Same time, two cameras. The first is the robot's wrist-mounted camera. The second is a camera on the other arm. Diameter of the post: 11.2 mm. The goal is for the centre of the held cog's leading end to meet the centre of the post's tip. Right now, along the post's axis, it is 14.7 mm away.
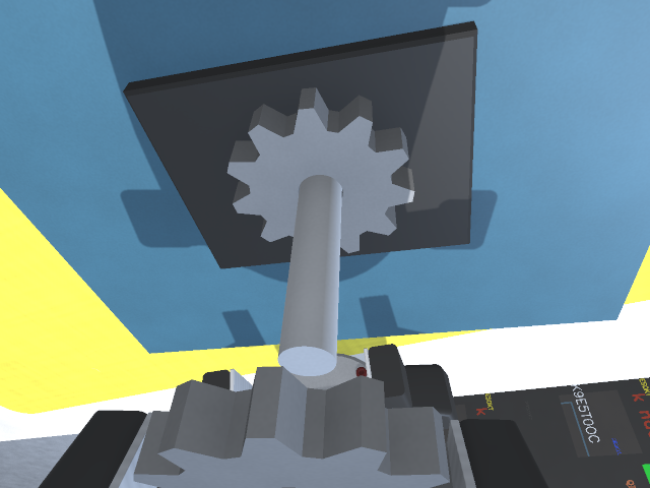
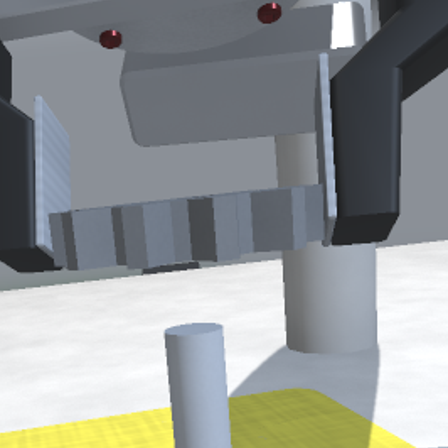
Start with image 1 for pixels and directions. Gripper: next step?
It's lined up and straight, so slide it straight on.
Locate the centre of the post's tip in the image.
(307, 362)
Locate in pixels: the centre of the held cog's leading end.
(300, 438)
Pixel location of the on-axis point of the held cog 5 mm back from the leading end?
(298, 469)
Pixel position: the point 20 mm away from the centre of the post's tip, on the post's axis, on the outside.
(298, 472)
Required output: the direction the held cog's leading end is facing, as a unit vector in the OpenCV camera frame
[0.04, -0.74, 0.68]
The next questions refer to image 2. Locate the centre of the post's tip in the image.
(193, 328)
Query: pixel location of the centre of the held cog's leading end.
(186, 251)
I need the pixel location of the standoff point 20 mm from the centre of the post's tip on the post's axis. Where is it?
(184, 221)
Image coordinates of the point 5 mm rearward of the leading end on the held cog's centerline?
(184, 223)
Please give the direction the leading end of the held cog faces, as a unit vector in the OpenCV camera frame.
[0.11, 0.96, 0.25]
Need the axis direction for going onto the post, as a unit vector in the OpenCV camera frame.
[0.11, 0.96, 0.25]
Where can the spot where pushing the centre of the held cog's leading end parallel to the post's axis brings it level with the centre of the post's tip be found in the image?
(193, 328)
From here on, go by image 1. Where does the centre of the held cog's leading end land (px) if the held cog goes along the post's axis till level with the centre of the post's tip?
(306, 361)
